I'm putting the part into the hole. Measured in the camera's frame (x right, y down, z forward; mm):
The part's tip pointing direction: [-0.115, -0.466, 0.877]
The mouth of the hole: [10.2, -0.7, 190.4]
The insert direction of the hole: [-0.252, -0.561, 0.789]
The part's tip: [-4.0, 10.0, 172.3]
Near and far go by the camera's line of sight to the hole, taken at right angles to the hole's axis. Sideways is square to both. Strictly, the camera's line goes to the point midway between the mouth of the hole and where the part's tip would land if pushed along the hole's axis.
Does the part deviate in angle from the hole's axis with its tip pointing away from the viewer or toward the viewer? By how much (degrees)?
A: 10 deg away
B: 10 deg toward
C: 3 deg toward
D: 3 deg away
A
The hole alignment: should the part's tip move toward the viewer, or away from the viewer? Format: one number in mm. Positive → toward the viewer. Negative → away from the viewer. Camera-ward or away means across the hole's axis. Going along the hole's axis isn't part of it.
-8.1
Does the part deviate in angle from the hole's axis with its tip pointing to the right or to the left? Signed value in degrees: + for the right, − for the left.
5
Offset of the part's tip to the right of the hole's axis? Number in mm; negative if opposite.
-17.3
